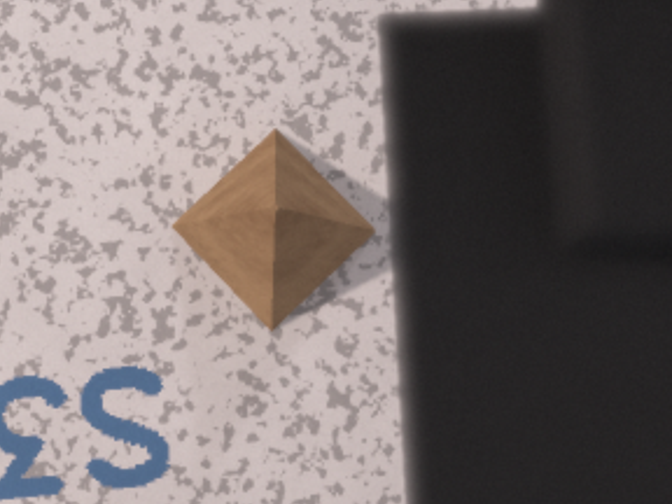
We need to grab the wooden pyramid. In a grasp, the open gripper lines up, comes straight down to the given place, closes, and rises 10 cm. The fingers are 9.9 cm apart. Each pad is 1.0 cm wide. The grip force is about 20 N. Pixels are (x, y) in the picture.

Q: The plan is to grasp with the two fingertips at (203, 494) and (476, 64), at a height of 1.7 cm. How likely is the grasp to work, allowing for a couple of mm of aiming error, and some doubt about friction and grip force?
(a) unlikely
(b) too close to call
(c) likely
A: a
